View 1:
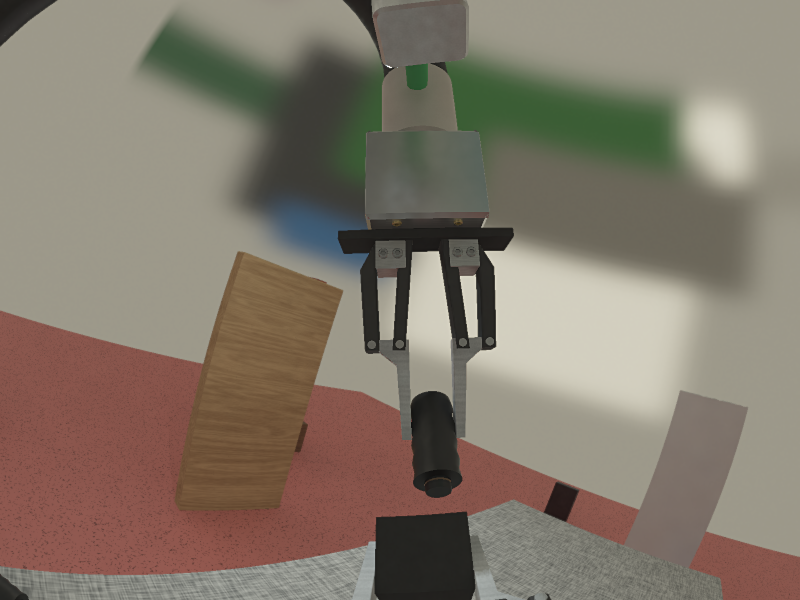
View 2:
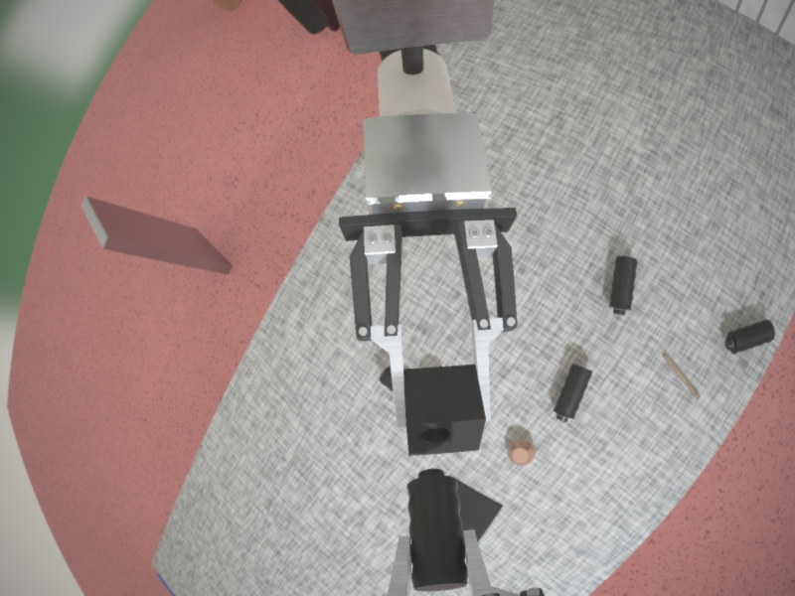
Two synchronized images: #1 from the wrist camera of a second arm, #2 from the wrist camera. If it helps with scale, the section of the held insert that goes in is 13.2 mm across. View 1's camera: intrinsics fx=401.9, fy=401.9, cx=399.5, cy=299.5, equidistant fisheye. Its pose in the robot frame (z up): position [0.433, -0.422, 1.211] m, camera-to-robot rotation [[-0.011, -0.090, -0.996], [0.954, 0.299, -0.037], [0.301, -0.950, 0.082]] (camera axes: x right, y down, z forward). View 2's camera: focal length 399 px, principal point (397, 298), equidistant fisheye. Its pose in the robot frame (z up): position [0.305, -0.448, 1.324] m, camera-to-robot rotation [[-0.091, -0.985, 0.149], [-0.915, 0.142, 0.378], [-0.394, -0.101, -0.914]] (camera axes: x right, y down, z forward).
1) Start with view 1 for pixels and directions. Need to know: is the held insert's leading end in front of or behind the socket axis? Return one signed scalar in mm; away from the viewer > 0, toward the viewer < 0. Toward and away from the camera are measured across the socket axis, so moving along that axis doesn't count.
3.9

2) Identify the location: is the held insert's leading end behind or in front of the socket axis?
Behind

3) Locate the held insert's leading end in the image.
(438, 492)

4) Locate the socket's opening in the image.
(433, 525)

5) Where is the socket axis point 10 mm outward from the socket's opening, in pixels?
(432, 506)

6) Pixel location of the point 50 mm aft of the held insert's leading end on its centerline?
(431, 414)

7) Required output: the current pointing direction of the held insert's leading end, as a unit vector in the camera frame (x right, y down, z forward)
[0.02, 0.59, -0.81]

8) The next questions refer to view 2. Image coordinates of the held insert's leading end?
(431, 473)

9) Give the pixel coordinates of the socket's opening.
(435, 436)

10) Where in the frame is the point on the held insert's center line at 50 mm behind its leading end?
(439, 571)

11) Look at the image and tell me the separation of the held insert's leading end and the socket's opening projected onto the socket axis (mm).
19.3 mm

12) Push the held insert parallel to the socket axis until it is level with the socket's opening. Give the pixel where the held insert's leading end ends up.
(428, 440)

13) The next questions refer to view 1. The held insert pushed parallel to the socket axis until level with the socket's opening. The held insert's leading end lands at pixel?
(441, 527)
